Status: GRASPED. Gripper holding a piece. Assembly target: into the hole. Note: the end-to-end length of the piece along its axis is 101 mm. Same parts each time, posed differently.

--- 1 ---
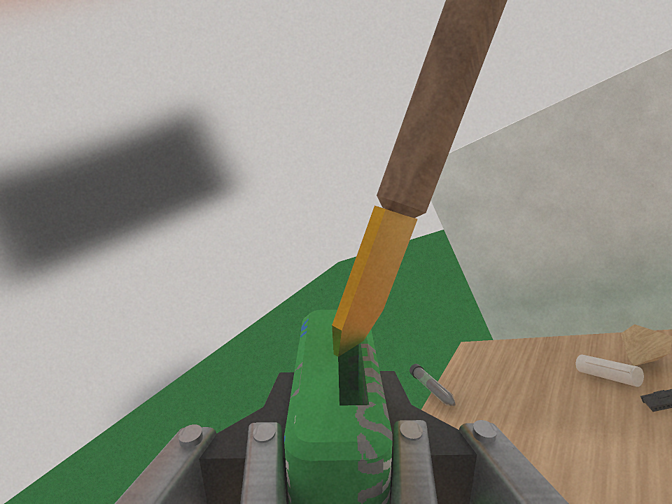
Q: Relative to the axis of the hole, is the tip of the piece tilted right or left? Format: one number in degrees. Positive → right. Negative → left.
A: -19.2
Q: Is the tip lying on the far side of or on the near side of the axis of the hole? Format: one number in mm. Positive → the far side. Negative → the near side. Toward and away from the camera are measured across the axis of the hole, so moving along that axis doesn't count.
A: 2.1
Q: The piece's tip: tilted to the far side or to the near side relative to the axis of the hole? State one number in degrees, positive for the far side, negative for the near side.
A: -8.6
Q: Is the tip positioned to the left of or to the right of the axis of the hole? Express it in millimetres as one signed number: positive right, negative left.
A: -0.2
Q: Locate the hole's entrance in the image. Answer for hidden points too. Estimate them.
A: [350, 360]
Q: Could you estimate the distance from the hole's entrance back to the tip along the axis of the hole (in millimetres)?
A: 2.3

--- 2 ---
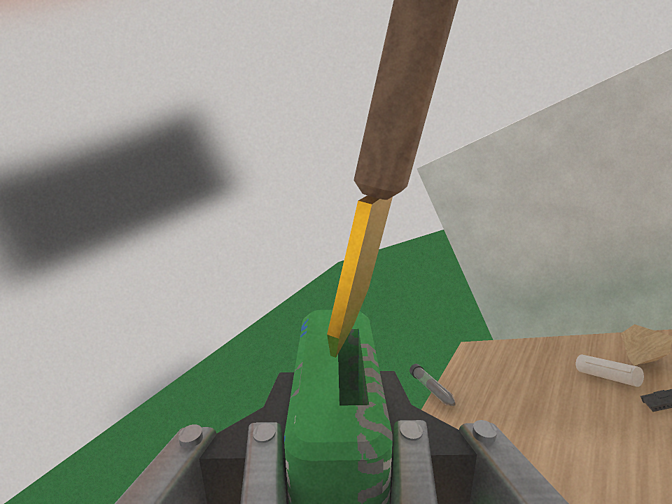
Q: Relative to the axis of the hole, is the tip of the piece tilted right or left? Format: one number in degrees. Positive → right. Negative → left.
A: -12.5
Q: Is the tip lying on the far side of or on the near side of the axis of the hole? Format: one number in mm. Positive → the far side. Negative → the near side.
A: -1.5
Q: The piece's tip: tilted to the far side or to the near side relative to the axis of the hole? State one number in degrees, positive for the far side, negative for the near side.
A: 1.4
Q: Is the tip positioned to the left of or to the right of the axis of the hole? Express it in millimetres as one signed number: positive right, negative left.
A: -1.7
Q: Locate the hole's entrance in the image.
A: [350, 360]
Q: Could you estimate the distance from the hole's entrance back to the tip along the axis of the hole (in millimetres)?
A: 6.8

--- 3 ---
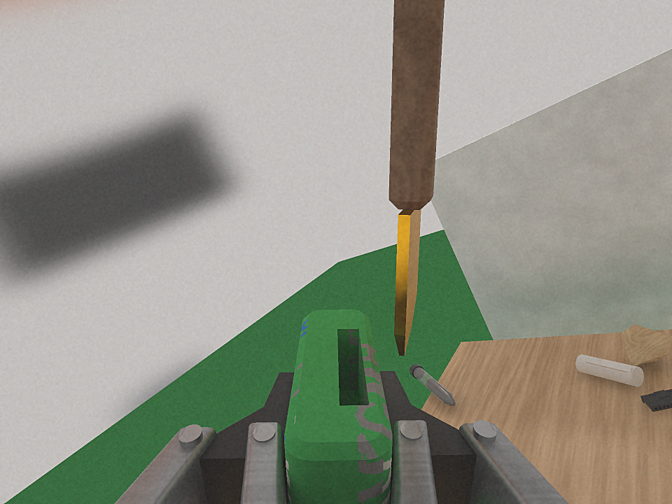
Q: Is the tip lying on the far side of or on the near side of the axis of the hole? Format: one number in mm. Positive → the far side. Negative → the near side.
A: 8.1
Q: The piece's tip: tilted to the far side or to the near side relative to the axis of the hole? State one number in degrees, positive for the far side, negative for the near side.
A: -3.3
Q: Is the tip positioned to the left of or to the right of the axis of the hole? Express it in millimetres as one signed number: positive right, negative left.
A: 13.1
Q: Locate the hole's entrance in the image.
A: [350, 360]
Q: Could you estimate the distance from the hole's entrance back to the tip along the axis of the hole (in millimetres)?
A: 1.3

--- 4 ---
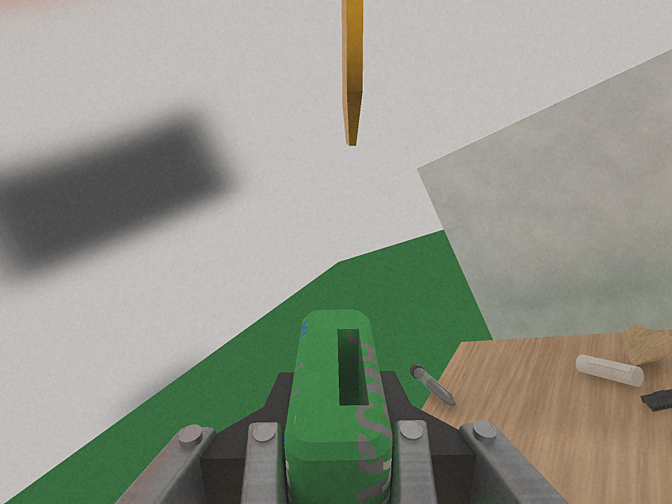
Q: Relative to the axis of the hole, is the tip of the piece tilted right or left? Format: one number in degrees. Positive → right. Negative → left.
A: 0.0
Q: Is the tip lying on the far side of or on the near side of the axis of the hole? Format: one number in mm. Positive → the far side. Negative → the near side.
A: 0.0
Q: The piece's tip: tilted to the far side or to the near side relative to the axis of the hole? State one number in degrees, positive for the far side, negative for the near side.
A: 0.0
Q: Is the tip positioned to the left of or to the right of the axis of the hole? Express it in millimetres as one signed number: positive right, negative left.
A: 0.0
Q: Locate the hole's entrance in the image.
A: [350, 360]
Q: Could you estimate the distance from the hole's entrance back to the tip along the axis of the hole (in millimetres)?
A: 48.6

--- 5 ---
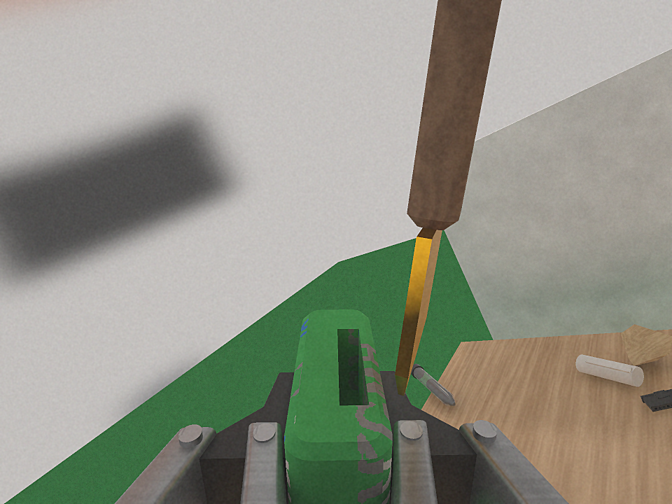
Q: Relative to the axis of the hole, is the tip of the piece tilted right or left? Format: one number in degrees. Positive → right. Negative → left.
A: -5.4
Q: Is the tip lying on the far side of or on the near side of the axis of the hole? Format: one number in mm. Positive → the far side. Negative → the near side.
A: -5.0
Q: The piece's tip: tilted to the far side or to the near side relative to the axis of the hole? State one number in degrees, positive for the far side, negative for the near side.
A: -0.8
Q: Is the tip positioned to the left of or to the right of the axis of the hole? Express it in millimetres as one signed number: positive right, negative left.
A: 12.8
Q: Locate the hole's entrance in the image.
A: [350, 360]
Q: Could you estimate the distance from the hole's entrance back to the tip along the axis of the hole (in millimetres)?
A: 1.2
